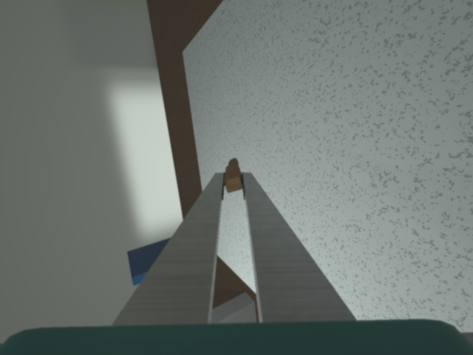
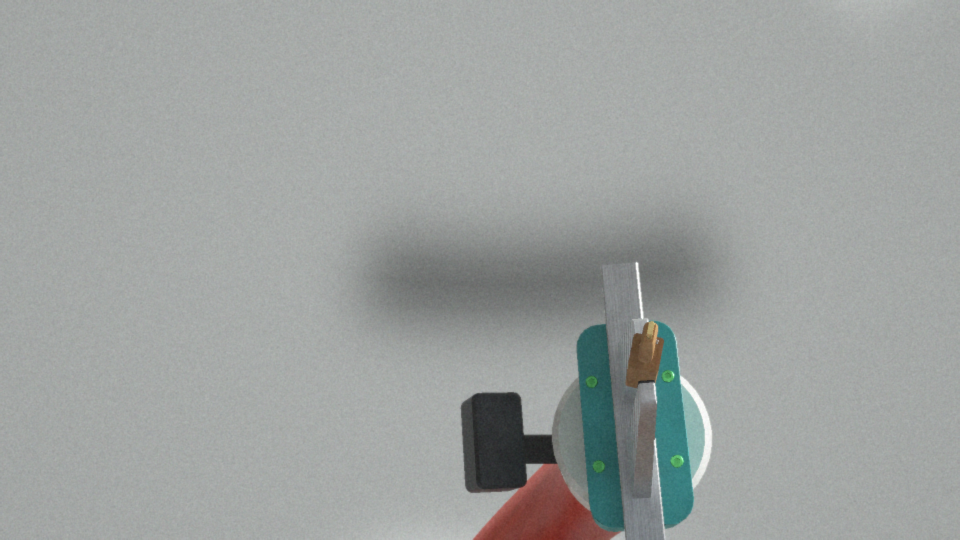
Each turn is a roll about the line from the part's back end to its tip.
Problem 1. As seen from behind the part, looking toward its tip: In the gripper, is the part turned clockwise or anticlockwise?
anticlockwise

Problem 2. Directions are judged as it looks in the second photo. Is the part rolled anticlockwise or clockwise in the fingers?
clockwise
